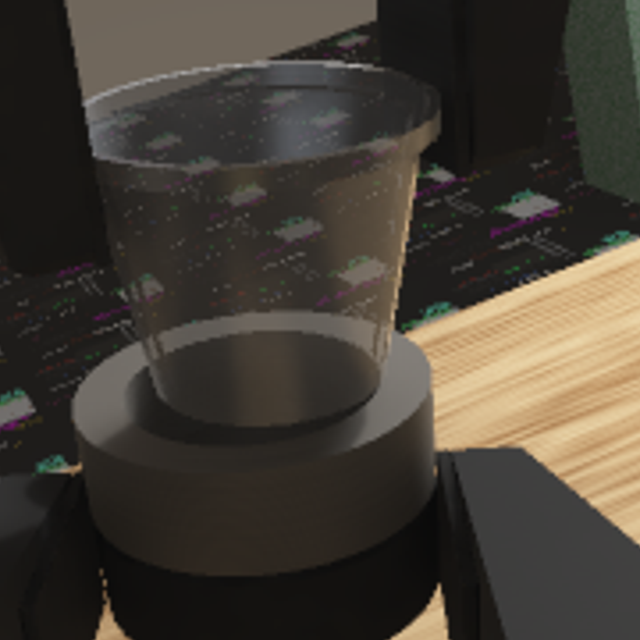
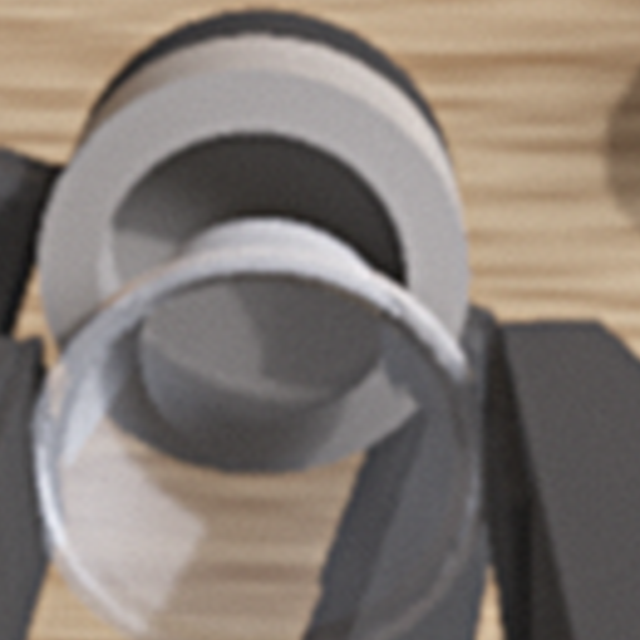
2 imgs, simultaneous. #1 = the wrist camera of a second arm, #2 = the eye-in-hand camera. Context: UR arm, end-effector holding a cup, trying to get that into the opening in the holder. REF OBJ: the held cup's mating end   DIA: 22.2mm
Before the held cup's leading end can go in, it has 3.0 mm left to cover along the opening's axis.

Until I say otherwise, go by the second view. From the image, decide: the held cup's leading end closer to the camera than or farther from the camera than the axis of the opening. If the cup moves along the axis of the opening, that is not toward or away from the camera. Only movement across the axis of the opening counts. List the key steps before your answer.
The second view: leading end at (261, 348), opening at (253, 281)
The first view: leading end at (270, 374), opening at (251, 384)
Let g be the gap along the axis, d the offset away from the second view's camera, and s the offset to the right in the second view
s ≈ 1.2 mm
In the second view it looks 5.5 mm out along the axis: 0.34 g + 0.94 d - 0.01 s = 5.5
In the first view it looks 0.8 mm out along the axis: 0.9 g - 0.42 d + 0.07 s = 0.8
Solving: g = 3.0 mm, d = 4.8 mm
Final answer: Farther
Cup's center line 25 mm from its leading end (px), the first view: (249, 113)
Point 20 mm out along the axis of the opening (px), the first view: (228, 190)
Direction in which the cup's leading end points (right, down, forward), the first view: [0.07, 0.84, 0.53]
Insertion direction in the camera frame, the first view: [0.09, 0.84, 0.54]
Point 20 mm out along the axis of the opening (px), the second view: (244, 370)
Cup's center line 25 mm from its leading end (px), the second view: (260, 474)
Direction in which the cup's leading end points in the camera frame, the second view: [-0.01, -0.41, 0.91]
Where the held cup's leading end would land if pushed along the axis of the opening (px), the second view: (262, 335)
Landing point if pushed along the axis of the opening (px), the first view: (273, 402)
